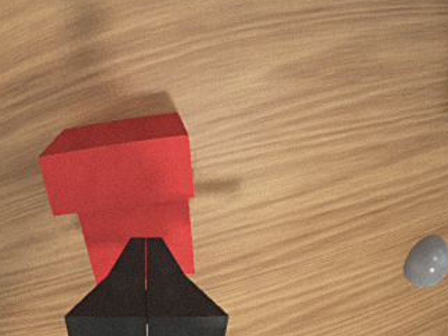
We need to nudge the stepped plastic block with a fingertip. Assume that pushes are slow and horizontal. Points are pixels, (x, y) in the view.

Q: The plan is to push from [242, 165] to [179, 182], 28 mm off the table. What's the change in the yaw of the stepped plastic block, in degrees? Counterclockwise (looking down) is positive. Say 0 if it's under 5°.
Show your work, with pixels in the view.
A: In the view, it goes mostly left.
The center of mass is at [127, 187]. Projected to the push's height, it's at [126, 197].
The push's line passes through the center of mass.
Pushing left, through the center of mass, slides it with almost no turn.
Answer: 0
